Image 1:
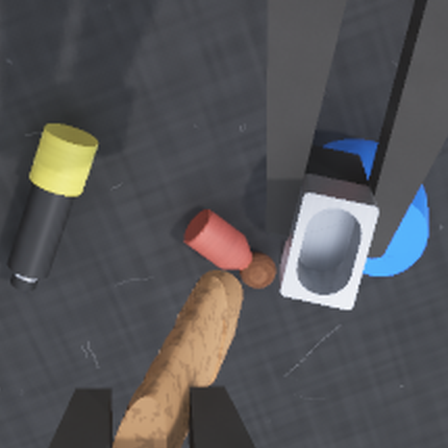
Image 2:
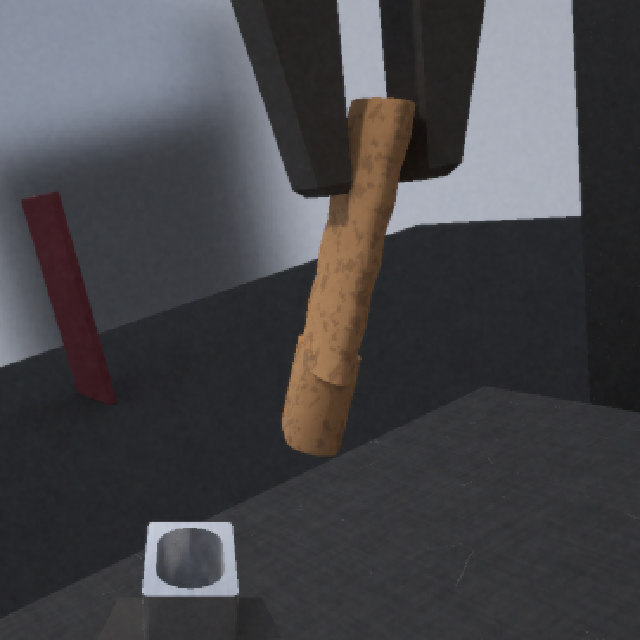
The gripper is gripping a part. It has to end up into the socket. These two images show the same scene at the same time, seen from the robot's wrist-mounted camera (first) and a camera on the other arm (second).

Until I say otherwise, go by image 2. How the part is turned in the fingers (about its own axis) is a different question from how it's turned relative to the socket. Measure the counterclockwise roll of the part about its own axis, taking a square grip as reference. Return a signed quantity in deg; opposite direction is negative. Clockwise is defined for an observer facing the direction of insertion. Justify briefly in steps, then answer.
Across its leading end, its midline runs from [284, 434] to [333, 441]
Square in the fingers, that would run from [285, 436] to [332, 439]
So it's rolled about 11° clockwise
=> -11

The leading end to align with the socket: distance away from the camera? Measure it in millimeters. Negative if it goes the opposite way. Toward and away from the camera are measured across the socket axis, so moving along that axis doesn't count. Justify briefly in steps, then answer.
Image 2: leading end at [309, 437], socket at [190, 556]
Image 1: leading end at [216, 308], socket at [328, 252]
Let g be the gap along the axis, d the offset away from image 2's camera, and s the offset to the right in image 2
s ≈ 22.2 mm
In image 2 it looks 22.9 mm out along the axis: 0.84 g + 0.53 d - 0.05 s = 22.9
In image 1 it looks 8.7 mm out along the axis: 0.36 g + 0.84 d - 0.42 s = 8.7
Solving: g = 20.6 mm, d = 12.6 mm
=> -12.6

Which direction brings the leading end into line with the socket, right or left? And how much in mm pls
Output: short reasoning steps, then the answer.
Leading end at [309, 437], socket at [190, 556]
Gap along the axis ≈ 20.2 mm
Pushed straight in, it lands at [302, 527]
Its miss has a component of 111.3 px right
Scale that way ≈ 5.01 px/mm
Offset = 111.3 / 5.01 = 22.2 mm
=> Left, 22.2 mm

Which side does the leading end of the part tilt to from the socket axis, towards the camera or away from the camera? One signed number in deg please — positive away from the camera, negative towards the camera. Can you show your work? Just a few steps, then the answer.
If it were straight, the part would be seen about 67° from end-on
It's seen about 71° from end-on
Its rear end leans 71 - 67 = 4° away from the camera, so its leading end points towards the camera
=> -4

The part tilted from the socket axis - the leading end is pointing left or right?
Left
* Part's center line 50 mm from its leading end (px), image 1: [153, 432]
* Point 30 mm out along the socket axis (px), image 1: [336, 304]
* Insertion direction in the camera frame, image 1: [0.13, -0.29, 0.95]
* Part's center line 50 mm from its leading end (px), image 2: [367, 169]
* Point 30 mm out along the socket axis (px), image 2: [190, 411]
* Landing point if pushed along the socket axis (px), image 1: [221, 273]
